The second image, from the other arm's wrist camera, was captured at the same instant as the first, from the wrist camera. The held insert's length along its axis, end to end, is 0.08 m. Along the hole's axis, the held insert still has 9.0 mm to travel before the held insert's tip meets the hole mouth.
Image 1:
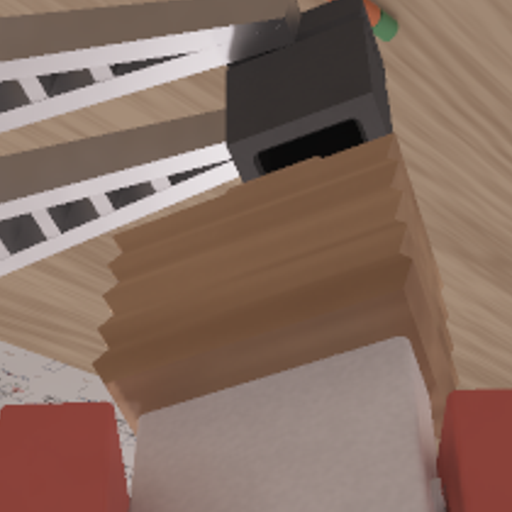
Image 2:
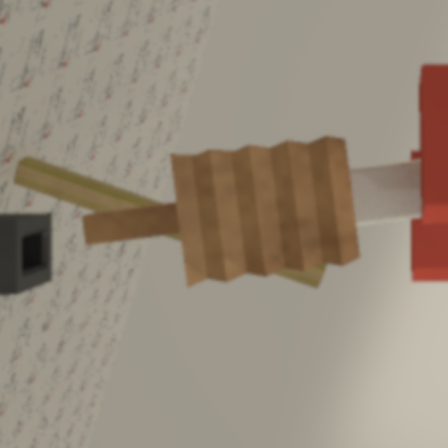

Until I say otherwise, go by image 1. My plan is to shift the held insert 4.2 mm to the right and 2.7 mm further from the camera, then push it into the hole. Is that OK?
No. Swing the held insert's back end 7° further from the camera, pivoting on its tip. Then make that move, and guide it straight in.
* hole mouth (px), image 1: [312, 156]
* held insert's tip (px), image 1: [278, 188]
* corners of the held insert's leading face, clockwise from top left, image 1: [227, 189], [318, 155], [331, 188], [240, 220]
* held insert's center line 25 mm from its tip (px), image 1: [280, 317]
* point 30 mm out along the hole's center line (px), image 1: [324, 327]
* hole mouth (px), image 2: [35, 251]
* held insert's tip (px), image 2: [91, 228]
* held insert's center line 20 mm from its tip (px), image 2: [225, 211]
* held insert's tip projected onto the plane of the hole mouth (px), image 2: [29, 229]
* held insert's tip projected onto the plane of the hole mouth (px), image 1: [276, 141]
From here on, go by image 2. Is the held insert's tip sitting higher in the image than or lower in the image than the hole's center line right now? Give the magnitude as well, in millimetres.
3.5 mm higher
